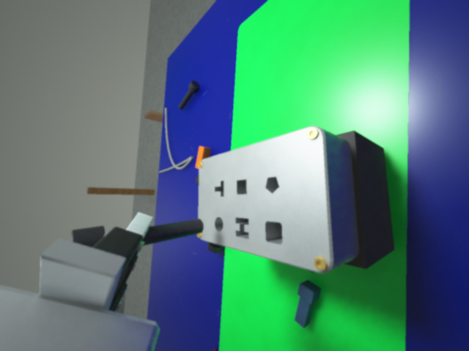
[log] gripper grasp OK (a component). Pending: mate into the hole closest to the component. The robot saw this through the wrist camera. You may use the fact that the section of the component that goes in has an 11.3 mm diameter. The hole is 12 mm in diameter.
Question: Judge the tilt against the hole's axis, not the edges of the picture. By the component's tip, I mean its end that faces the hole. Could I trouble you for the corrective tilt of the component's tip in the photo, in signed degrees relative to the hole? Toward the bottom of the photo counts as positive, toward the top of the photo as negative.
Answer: +5°
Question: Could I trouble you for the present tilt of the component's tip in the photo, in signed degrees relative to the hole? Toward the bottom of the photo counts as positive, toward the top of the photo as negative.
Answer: -5°
